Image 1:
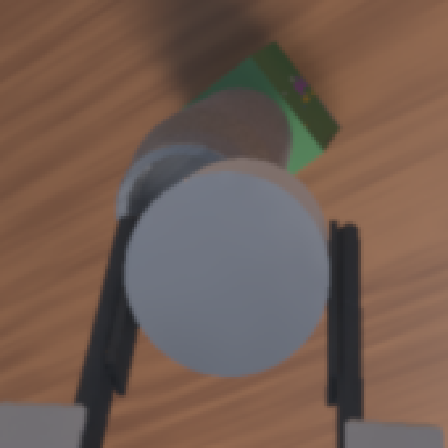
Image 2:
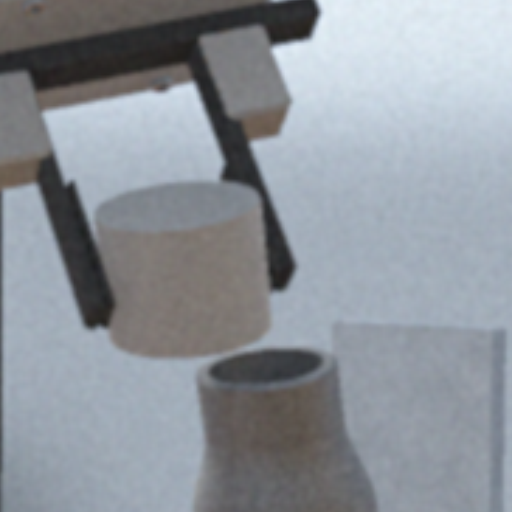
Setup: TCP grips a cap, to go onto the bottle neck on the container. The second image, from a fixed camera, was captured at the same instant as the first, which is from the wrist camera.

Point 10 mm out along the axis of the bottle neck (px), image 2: [259, 319]
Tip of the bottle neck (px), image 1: [182, 210]

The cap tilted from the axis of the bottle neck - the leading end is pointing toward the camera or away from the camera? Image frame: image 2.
Away

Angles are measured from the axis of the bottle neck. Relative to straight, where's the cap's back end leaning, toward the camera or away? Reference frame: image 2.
It's leaning toward the camera.
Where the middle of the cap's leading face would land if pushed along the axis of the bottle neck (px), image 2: [196, 374]
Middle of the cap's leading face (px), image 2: [190, 330]
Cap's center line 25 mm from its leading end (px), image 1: [227, 271]
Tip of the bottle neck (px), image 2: [265, 366]
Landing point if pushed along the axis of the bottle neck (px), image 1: [247, 231]
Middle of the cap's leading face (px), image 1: [242, 243]
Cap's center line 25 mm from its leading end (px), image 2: [176, 213]
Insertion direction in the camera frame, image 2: [0.17, 0.97, 0.19]
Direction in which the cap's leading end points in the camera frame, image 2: [0.16, 0.95, 0.26]
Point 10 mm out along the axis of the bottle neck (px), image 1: [174, 221]
